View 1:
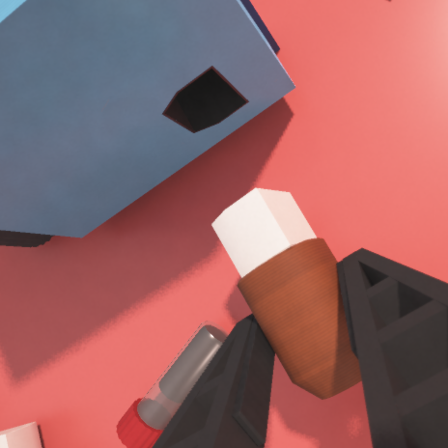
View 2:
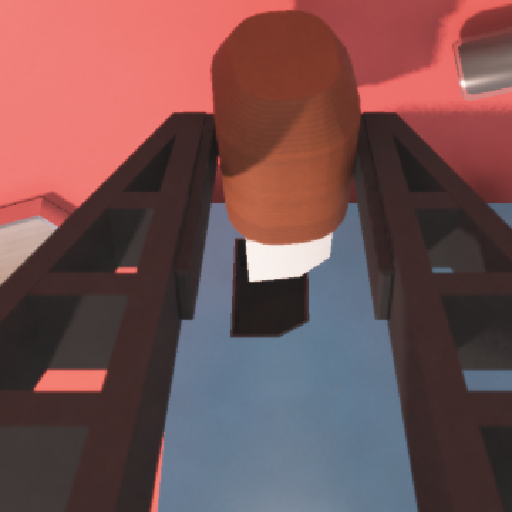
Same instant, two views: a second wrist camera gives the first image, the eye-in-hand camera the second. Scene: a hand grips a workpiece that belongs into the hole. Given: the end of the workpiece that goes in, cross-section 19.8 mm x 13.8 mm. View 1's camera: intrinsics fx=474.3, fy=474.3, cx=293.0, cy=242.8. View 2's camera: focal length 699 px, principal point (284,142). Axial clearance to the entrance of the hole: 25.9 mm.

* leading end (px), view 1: (249,206)
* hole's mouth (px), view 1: (205,105)
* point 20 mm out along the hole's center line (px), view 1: (246,177)
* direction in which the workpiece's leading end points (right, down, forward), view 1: [-0.51, -0.85, 0.12]
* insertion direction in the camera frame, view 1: [-0.49, -0.85, 0.18]
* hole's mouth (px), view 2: (270,286)
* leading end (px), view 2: (284,226)
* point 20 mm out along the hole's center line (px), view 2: (268,244)
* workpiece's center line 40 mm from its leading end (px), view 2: (284,68)
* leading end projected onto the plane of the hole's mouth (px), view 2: (284,283)
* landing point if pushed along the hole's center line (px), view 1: (196,113)
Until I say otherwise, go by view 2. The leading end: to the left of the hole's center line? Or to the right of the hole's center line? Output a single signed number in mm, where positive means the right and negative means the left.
2.9
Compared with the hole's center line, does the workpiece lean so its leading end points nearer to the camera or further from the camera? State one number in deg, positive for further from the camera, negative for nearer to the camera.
-4
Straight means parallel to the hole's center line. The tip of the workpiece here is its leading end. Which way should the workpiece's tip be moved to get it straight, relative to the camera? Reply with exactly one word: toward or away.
away
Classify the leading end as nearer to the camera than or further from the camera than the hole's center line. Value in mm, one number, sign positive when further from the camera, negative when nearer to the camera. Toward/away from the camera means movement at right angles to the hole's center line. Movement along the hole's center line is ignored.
0.5
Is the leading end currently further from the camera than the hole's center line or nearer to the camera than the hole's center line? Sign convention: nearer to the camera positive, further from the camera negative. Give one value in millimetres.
-0.5
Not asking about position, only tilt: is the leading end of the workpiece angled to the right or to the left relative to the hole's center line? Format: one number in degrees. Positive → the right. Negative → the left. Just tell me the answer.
0
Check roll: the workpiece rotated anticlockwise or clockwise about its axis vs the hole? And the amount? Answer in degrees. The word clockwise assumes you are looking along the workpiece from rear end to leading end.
anticlockwise, 7°
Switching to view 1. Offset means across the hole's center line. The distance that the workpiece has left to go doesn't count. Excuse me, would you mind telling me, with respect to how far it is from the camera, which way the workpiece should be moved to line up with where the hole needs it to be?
Nearer the camera
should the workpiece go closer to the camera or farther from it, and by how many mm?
closer to the camera, 1.2 mm
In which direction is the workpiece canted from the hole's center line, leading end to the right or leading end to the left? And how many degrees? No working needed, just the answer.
left, 1°
